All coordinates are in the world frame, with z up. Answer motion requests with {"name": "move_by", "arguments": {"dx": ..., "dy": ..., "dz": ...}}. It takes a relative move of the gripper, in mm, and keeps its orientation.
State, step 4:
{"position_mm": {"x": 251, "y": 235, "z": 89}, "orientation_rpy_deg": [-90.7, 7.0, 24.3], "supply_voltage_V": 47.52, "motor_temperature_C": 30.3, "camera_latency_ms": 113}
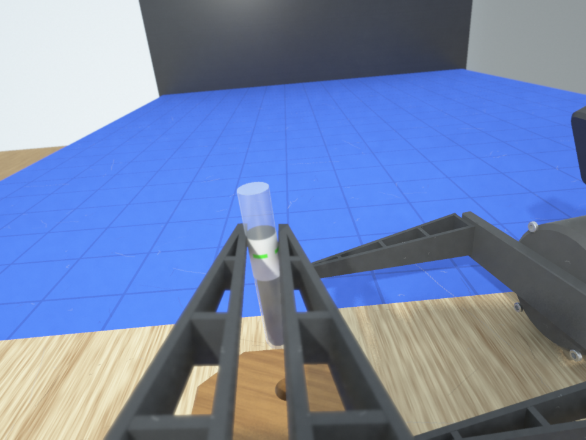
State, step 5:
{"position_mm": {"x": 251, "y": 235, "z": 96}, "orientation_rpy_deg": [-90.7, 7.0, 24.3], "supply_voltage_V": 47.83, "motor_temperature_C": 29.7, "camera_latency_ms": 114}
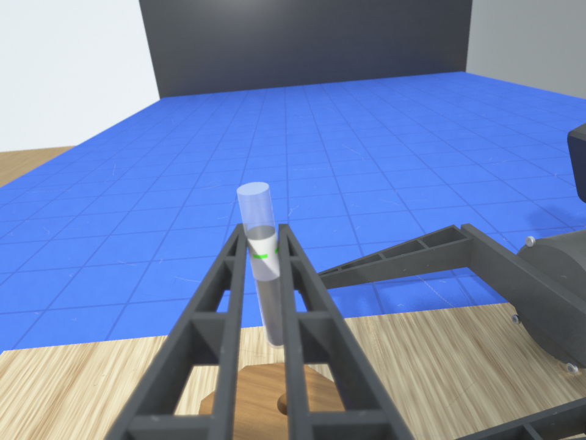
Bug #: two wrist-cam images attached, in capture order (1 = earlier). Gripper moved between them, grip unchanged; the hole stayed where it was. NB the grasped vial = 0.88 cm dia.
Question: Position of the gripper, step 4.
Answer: {"x": 251, "y": 235, "z": 89}
